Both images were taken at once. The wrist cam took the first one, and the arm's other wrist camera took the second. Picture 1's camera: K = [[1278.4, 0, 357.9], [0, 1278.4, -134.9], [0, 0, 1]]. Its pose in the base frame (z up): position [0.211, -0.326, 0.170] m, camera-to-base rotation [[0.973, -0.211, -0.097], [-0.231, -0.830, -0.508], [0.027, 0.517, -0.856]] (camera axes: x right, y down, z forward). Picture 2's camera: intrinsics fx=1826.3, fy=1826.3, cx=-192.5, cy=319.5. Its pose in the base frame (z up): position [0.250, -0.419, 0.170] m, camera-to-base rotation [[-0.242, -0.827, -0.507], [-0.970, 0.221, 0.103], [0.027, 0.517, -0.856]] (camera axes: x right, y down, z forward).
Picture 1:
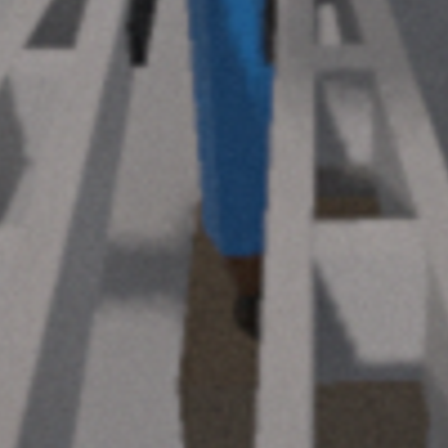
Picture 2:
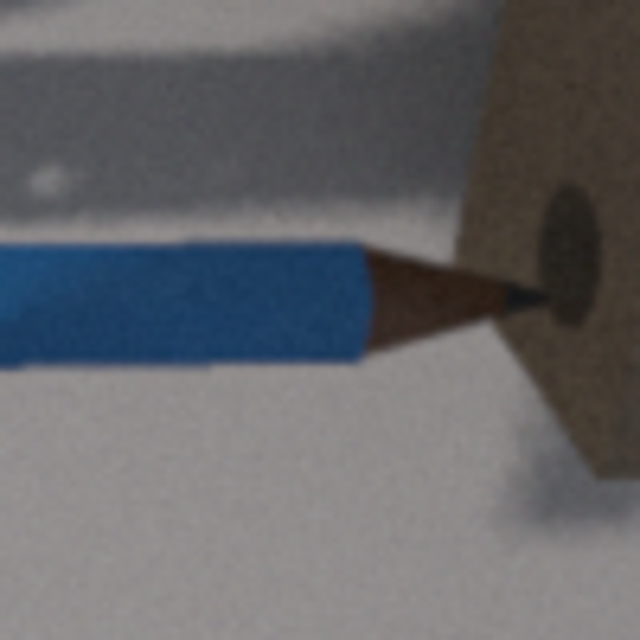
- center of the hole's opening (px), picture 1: (273, 308)
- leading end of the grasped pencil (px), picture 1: (248, 305)
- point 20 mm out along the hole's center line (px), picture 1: (269, 201)
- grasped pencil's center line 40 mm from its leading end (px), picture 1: (236, 75)
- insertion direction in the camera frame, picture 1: [-0.01, 0.86, 0.52]
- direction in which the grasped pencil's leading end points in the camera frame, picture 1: [-0.01, 0.86, 0.52]
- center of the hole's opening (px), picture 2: (568, 256)
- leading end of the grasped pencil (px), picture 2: (545, 297)
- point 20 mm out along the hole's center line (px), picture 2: (301, 260)
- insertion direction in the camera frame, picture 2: [1.00, -0.02, 0.02]
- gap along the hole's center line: 1.2 mm
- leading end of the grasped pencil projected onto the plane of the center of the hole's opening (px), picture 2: (561, 297)
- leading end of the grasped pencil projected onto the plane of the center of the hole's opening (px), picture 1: (248, 310)

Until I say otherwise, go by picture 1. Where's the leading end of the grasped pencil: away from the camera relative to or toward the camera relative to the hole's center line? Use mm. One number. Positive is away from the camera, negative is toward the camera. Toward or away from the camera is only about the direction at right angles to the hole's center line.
-0.1

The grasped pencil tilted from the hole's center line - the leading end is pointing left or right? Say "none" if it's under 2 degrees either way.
none

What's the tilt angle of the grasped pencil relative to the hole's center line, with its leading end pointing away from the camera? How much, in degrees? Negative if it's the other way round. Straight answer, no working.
0.0
